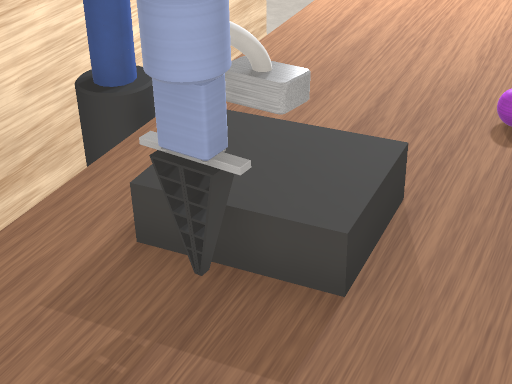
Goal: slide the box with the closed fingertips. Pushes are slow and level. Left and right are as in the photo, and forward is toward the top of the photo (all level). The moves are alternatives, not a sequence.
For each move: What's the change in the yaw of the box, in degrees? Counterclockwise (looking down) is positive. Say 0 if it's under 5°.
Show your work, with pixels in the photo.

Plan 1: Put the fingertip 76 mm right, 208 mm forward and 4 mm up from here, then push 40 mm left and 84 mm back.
Center of mass: (274, 191)
Path: (293, 137) to (251, 181)
Looking along the push, its line passes 34 mm right of the center of mass.
Pushing on the right turns it counterclockwise.
Answer: 12

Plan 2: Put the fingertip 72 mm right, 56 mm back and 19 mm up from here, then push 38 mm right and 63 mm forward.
Center of mass: (274, 191)
Path: (303, 296) to (350, 241)
Looking along the push, its line passes 87 mm right of the center of mass.
Pushing on the right turns it counterclockwise.
Answer: 12
